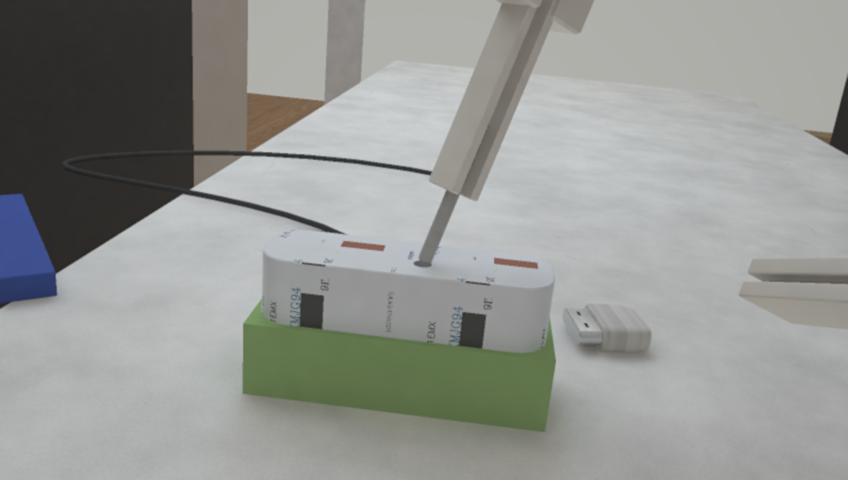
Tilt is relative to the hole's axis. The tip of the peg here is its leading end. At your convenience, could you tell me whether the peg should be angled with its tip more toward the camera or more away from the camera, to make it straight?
Away
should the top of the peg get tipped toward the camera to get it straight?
yes
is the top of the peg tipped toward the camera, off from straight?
no
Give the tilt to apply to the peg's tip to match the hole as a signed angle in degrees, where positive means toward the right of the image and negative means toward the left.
+17°
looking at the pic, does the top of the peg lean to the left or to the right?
right
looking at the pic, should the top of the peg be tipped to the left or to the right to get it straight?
left
